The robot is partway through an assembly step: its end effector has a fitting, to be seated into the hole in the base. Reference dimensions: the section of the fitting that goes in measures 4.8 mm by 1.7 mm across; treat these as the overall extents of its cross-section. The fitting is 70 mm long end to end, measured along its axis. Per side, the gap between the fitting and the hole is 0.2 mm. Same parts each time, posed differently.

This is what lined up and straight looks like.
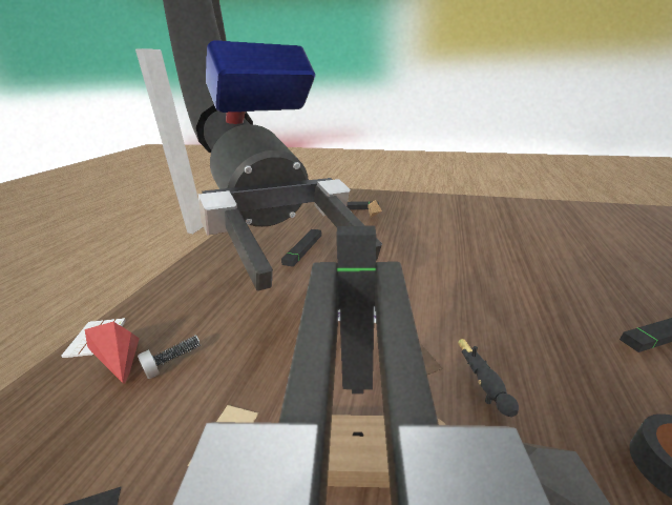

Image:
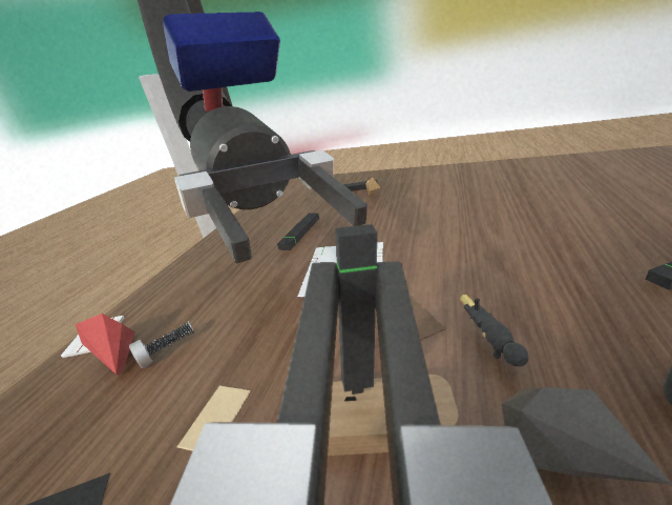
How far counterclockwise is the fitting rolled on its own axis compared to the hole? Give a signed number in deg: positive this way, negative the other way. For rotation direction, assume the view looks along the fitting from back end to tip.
+12
